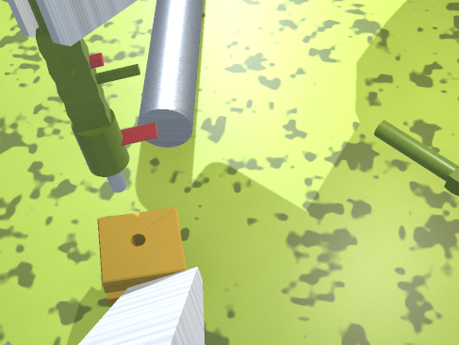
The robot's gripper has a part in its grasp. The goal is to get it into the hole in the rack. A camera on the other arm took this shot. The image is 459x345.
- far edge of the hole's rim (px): (136, 234)

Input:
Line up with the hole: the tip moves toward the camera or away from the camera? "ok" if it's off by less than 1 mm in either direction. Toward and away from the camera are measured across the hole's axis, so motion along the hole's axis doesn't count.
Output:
toward
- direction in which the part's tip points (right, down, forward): [0.17, 0.63, 0.76]

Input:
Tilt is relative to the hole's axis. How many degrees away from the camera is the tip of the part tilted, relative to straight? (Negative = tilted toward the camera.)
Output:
-5°

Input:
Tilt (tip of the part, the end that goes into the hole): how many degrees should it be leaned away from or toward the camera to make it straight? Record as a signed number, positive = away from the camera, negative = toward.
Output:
5°

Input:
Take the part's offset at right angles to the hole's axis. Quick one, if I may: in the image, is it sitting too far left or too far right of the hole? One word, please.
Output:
left

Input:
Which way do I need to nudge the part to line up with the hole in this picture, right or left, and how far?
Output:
Right, 1.8 mm
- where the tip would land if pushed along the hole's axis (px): (130, 236)
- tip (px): (119, 187)

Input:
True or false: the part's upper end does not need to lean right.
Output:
false

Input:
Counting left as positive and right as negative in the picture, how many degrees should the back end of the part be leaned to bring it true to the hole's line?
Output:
-6°
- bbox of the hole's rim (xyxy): [130, 233, 145, 246]
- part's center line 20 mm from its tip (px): (97, 132)
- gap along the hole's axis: 0.0232 m
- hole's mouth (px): (138, 240)
